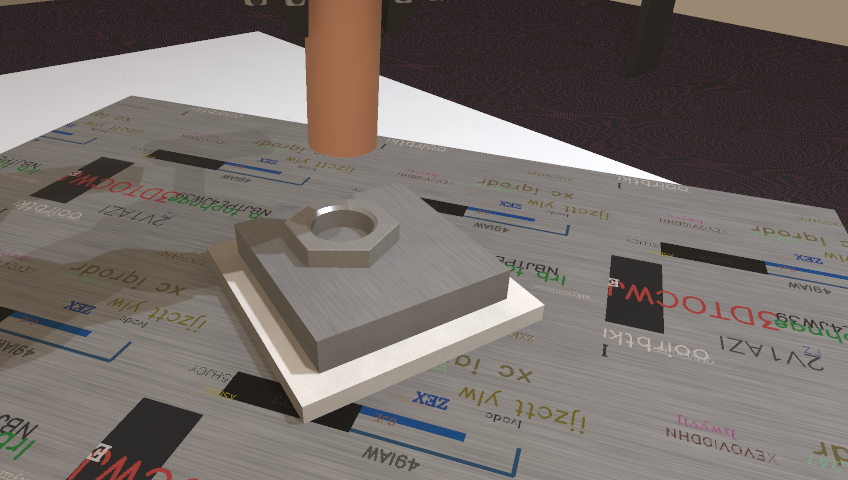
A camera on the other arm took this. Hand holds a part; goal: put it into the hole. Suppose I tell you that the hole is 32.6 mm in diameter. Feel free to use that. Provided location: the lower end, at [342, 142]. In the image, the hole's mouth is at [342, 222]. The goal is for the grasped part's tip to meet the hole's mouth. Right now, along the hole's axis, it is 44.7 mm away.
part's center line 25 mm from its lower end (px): [342, 91]
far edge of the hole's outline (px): [341, 206]
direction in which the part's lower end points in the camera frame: [-0.08, 0.84, 0.53]
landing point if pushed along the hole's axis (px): [345, 223]
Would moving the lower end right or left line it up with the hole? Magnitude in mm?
left, 2 mm
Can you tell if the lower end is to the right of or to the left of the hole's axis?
right
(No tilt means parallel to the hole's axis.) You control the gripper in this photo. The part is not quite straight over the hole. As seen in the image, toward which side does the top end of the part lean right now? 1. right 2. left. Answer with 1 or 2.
1
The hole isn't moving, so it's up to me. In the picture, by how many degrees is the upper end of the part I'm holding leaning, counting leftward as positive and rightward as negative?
-2°
